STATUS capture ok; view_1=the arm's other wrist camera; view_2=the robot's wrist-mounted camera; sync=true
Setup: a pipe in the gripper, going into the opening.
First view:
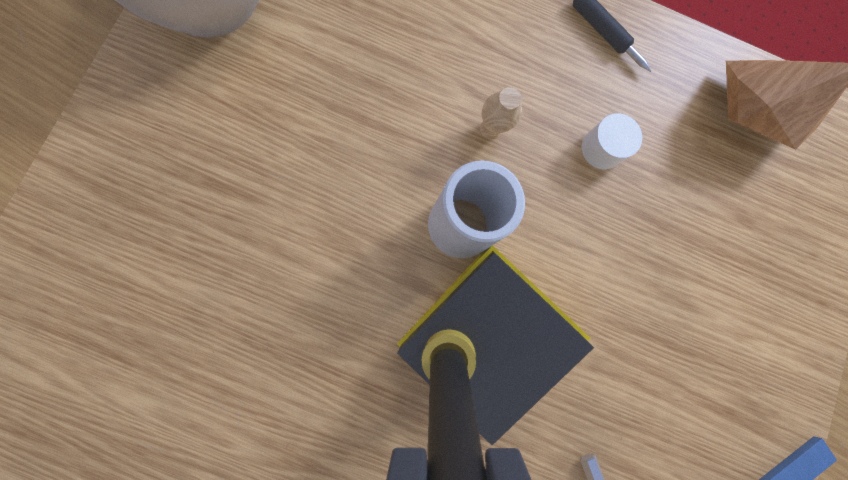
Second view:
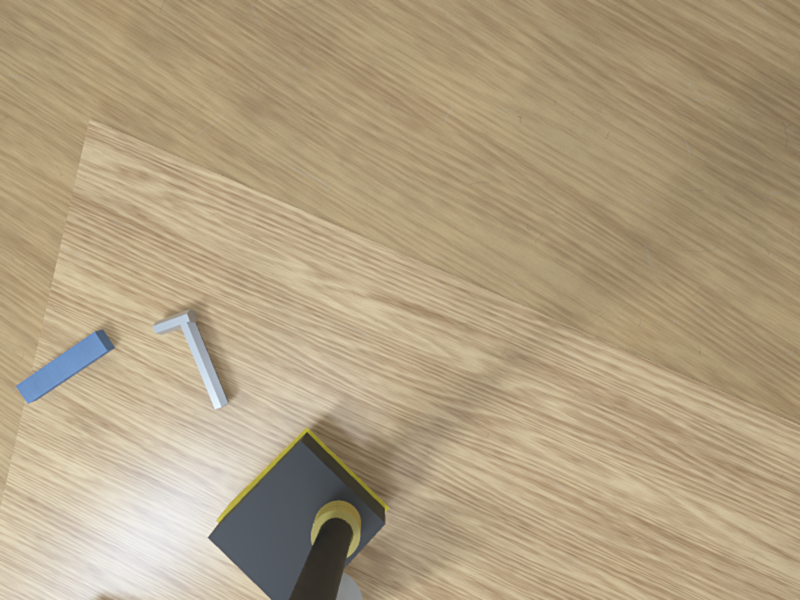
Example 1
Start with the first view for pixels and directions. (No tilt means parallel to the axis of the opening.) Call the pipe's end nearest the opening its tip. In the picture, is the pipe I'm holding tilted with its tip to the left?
Yes

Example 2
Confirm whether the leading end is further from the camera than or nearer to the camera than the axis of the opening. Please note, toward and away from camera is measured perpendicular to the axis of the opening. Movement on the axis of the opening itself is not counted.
Further

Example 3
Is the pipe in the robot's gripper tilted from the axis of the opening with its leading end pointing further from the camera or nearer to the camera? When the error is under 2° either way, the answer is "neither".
Nearer

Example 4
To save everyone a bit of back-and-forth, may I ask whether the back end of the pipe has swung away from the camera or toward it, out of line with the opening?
Away

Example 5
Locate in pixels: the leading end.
(448, 366)

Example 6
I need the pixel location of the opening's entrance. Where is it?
(448, 361)

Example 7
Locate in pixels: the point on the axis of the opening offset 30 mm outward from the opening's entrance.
(445, 383)

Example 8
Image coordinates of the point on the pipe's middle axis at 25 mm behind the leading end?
(450, 388)

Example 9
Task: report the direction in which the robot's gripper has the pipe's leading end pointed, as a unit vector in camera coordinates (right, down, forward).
[0.04, -0.12, 0.99]

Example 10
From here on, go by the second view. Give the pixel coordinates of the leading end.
(335, 535)

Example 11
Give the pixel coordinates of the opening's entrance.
(335, 535)

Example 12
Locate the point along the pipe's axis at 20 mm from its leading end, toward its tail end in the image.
(328, 555)

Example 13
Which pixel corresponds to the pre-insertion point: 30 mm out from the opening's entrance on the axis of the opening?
(328, 573)

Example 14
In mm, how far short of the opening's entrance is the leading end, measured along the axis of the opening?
2 mm

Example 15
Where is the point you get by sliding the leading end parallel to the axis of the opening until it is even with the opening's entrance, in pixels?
(335, 532)

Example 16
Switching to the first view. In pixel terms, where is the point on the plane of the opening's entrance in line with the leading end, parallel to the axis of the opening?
(448, 364)
